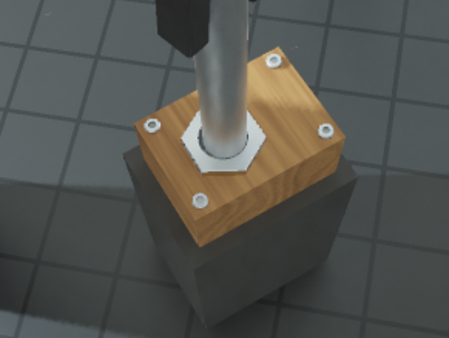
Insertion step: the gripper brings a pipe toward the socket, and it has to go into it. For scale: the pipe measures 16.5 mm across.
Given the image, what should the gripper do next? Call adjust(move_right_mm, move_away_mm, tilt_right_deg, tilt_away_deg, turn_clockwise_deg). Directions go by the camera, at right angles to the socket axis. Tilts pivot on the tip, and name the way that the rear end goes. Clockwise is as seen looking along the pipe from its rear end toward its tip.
adjust(-0.7, 0.6, 0, 0, 0)
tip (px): (224, 138)
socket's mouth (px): (222, 137)
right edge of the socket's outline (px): (248, 135)
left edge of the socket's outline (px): (197, 138)
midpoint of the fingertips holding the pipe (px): (214, 10)
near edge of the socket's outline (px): (224, 159)
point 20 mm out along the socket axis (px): (221, 106)
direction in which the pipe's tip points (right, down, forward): [0.04, 0.29, 0.96]
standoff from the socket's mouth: 0.2 mm
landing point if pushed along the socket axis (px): (224, 138)
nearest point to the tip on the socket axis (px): (222, 136)
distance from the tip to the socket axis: 0.9 mm
